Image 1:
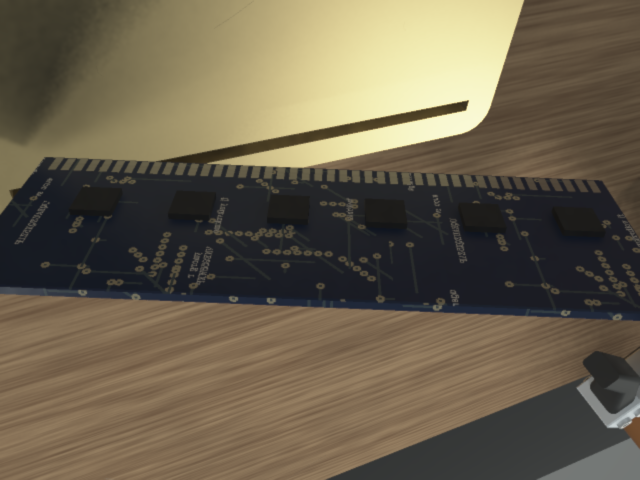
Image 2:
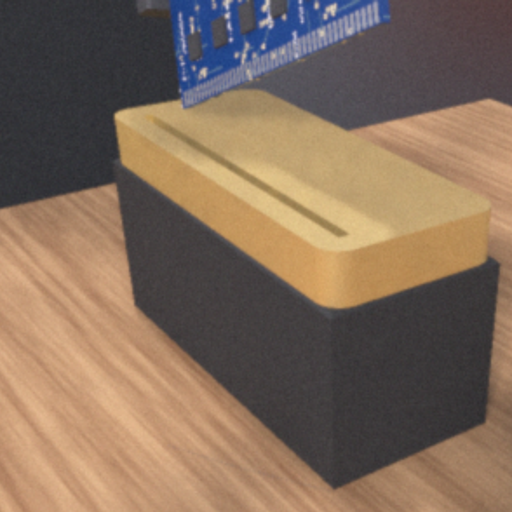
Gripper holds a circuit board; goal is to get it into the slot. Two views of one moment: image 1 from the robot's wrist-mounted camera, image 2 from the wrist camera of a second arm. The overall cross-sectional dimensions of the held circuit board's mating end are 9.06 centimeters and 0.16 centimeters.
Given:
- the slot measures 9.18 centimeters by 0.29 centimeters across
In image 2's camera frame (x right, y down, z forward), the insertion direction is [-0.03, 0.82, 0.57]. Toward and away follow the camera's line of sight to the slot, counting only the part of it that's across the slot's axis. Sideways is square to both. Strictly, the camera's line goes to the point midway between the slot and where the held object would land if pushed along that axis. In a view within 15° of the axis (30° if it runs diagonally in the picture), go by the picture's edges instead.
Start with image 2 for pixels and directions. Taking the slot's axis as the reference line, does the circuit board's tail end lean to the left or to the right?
left
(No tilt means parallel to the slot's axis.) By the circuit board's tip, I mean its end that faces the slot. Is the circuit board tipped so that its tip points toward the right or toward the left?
Its tip points toward the right.
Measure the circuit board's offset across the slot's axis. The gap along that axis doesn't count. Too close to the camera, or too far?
Too far.
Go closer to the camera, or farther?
Closer.
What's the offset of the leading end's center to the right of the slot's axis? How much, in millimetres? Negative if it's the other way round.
9.5
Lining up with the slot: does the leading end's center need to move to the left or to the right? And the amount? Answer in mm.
9.5 mm left
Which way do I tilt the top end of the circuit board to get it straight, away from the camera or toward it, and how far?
Toward the camera, 26 degrees
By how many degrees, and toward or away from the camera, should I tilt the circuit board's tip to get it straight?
26 degrees, away from the camera.
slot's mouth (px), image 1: (266, 145)
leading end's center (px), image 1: (323, 172)
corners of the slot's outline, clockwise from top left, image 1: (15, 188), (465, 100), (462, 111), (20, 201)
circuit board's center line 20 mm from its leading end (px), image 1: (319, 247)
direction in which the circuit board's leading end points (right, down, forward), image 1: [0.03, -0.61, 0.80]
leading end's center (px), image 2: (268, 73)
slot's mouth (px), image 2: (232, 167)
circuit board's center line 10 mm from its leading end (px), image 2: (263, 26)
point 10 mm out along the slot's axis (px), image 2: (229, 124)
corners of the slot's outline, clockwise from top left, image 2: (143, 117), (153, 115), (347, 232), (335, 235)
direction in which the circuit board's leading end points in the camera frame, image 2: [0.09, 0.98, 0.17]
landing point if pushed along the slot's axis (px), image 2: (273, 163)
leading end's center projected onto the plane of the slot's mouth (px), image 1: (280, 102)
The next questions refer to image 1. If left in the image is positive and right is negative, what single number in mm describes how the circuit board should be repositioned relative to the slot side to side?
+6.4 mm
